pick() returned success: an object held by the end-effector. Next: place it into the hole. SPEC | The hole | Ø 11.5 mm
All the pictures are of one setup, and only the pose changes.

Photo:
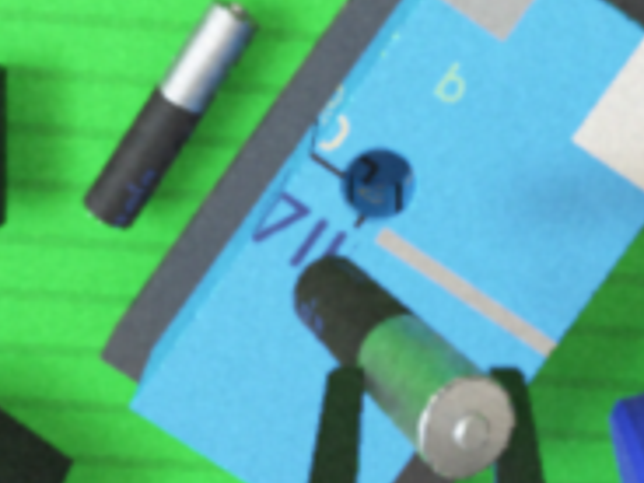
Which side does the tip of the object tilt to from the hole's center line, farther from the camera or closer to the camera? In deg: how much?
Farther, 5°
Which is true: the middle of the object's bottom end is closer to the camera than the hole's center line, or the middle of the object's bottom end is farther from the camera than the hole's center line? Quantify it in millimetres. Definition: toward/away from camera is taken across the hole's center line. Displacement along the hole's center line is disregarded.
Farther, 6.0 mm

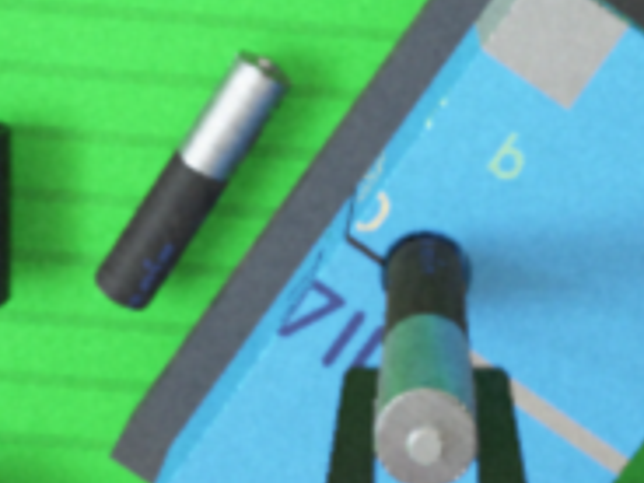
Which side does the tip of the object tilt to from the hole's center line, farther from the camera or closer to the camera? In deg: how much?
0°
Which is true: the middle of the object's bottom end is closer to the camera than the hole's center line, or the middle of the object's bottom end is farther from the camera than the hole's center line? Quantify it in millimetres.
0.0 mm

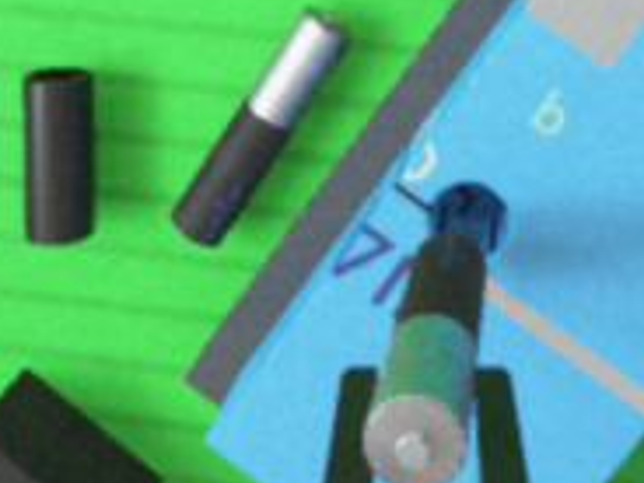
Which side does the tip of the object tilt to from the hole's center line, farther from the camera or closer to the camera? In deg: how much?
0°
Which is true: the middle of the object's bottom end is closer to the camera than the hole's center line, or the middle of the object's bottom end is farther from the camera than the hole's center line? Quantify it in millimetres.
Farther, 3.5 mm

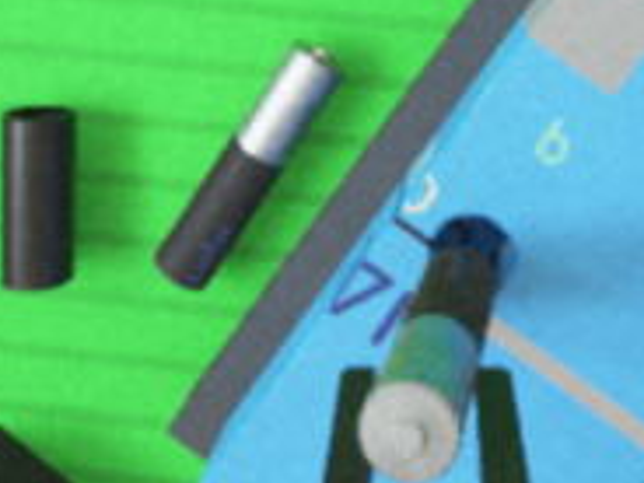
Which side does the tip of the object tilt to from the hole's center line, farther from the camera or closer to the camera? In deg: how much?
Farther, 1°
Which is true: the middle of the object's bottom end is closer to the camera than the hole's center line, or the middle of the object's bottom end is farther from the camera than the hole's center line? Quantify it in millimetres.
Farther, 2.5 mm

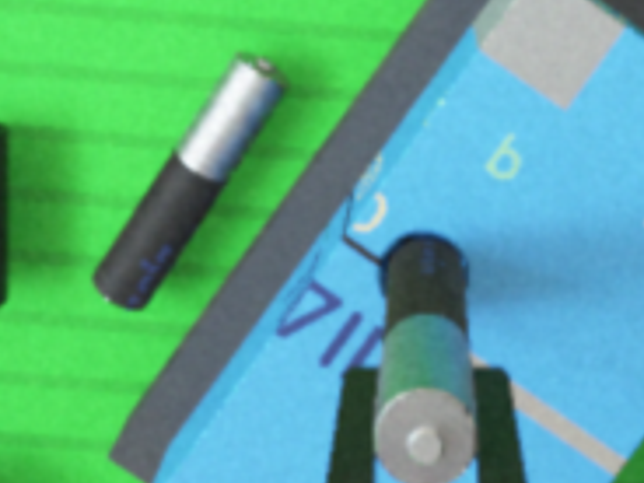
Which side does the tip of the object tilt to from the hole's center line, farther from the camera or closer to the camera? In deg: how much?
0°
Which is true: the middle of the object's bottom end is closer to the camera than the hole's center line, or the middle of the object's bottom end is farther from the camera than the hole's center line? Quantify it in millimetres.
0.0 mm
